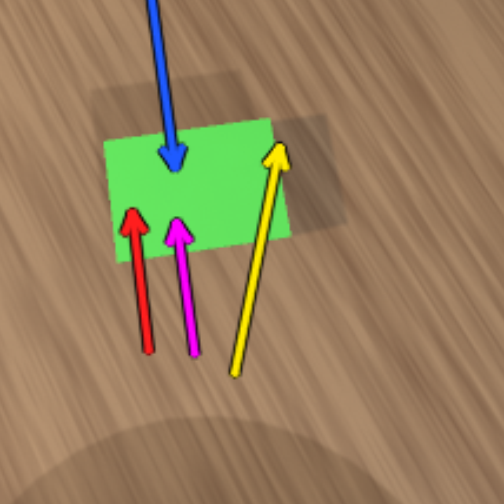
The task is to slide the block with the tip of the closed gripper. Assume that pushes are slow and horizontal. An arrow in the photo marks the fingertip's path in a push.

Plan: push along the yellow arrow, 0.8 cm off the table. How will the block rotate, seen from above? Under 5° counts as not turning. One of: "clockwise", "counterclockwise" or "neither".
counterclockwise
